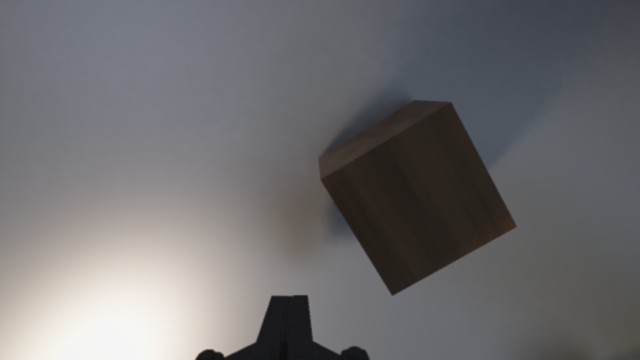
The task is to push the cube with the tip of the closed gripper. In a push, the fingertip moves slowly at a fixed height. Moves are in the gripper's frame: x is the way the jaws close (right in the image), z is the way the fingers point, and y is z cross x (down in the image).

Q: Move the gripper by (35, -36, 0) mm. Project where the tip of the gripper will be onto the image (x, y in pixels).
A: (381, 224)

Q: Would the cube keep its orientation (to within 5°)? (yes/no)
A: yes

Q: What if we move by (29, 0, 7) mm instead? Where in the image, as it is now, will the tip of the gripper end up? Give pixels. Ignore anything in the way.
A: (361, 304)

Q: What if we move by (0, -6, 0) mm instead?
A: (289, 300)

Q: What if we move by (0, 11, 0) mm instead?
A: (290, 340)

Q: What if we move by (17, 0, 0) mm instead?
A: (334, 313)

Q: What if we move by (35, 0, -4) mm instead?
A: (380, 318)
